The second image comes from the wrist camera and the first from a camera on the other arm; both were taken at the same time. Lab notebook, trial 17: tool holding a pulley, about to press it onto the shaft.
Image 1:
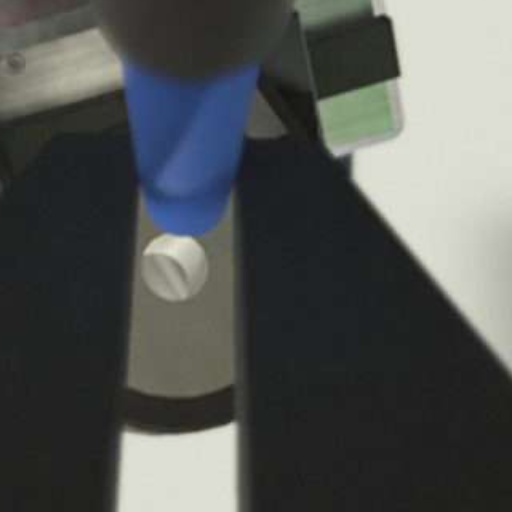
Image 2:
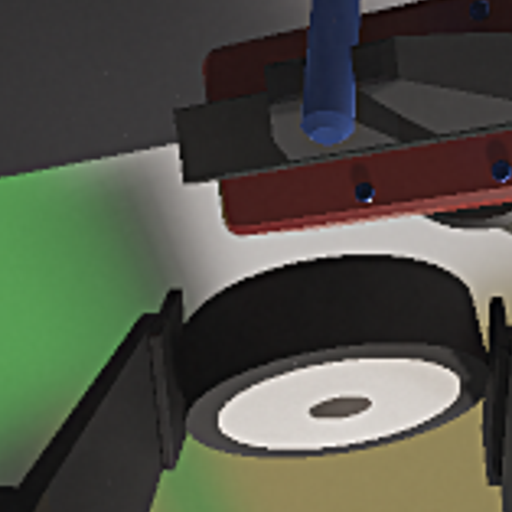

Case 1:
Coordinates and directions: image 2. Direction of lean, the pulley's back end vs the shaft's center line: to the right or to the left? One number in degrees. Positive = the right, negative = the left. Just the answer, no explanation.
12

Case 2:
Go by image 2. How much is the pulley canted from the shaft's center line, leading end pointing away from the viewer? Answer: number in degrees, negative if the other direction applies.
2

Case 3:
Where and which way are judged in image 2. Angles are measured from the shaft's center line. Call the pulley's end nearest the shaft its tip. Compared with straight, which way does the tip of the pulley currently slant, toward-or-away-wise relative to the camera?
Away from the camera

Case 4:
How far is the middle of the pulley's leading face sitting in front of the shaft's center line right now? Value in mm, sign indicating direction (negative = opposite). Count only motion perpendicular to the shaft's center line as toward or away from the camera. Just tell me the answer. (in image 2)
-1.5

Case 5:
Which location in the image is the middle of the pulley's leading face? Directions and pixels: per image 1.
(175, 266)

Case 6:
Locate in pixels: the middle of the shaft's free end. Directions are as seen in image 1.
(185, 199)

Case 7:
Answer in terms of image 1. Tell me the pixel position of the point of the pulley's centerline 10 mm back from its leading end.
(162, 278)

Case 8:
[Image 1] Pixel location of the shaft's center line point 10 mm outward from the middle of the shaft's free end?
(185, 217)

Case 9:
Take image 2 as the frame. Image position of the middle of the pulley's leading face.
(326, 324)

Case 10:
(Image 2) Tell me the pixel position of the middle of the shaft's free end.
(326, 136)

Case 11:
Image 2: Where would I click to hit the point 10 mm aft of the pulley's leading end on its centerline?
(336, 384)

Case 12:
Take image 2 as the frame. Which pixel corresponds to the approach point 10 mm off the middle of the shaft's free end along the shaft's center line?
(323, 185)

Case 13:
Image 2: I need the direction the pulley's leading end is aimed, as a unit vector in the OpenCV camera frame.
[-0.14, -0.86, 0.49]

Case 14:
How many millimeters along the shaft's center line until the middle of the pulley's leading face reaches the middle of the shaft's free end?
34.4 mm

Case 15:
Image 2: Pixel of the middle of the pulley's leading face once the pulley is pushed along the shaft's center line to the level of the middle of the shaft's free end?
(338, 141)

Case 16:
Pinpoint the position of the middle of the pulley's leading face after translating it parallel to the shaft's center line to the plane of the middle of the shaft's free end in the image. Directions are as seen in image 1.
(173, 219)
